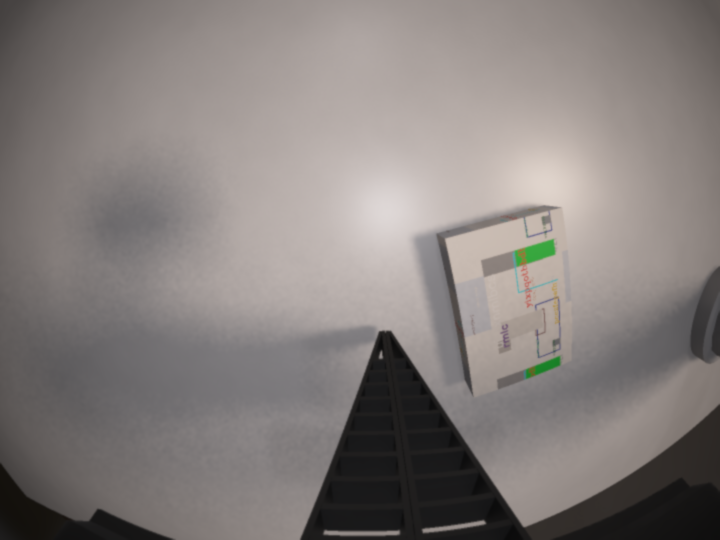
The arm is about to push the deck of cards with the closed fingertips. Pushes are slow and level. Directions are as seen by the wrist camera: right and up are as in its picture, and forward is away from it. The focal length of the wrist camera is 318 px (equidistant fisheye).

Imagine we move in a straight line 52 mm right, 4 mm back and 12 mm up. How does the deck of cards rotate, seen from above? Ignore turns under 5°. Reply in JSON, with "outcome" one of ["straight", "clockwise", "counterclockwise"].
{"outcome": "straight"}

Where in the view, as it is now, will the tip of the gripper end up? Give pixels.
(489, 312)

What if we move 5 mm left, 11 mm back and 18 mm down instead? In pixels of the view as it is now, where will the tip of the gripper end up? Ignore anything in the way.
(374, 381)

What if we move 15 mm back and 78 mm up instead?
(387, 169)

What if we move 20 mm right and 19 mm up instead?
(426, 298)

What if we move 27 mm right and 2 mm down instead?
(438, 340)

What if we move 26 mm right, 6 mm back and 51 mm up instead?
(440, 232)
